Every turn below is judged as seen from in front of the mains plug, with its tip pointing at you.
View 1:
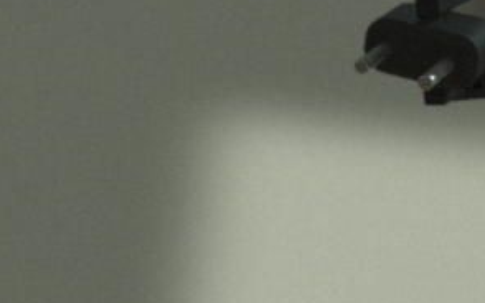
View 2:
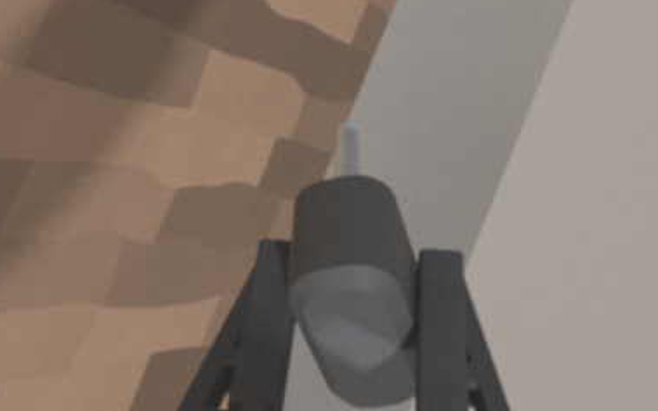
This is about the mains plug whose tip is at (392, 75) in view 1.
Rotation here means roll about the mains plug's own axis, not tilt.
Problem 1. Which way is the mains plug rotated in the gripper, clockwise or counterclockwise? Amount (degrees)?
clockwise, 15.7 deg
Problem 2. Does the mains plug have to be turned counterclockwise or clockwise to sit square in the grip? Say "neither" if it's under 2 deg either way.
counterclockwise
